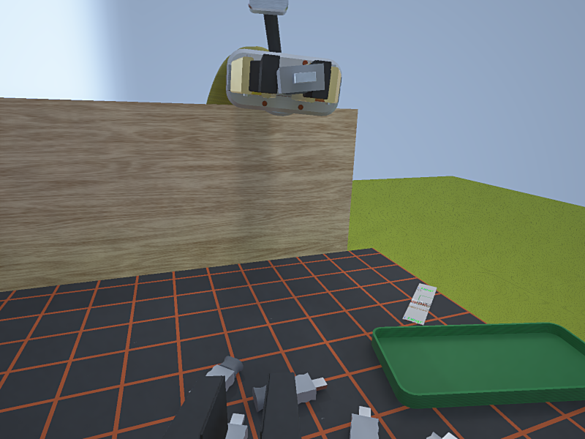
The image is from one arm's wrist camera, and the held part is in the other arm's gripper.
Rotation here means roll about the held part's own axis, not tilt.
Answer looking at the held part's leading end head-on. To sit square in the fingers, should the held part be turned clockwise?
yes

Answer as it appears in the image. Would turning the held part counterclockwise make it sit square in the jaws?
no
